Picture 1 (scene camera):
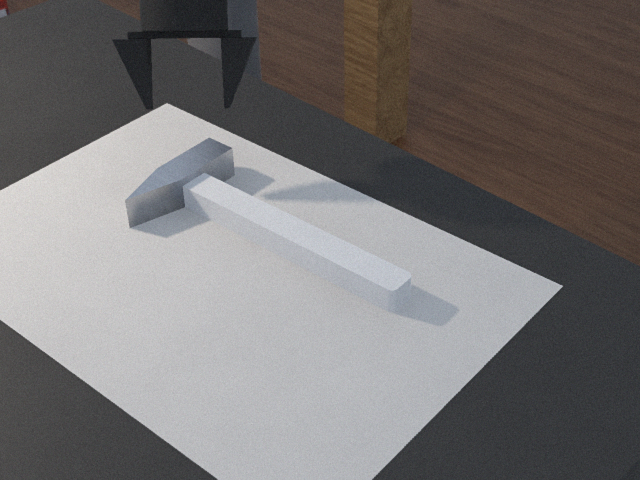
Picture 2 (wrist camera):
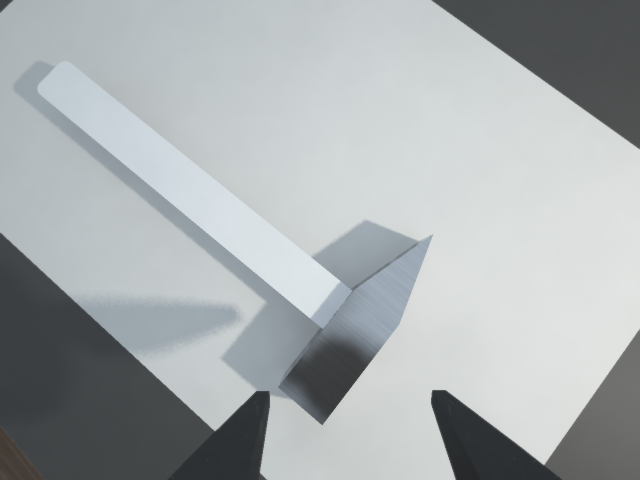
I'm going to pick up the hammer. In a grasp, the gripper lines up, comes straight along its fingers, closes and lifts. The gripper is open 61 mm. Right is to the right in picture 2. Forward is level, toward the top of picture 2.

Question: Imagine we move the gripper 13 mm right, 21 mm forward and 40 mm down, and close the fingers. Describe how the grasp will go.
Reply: The fingers miss it, and close on air.

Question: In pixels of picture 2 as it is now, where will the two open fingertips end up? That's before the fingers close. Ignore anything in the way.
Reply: (309, 327) and (431, 326)

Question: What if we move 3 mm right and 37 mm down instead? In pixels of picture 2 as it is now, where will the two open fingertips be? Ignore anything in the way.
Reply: (288, 372) and (414, 372)

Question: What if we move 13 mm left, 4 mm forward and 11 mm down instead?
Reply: (242, 378) and (391, 378)
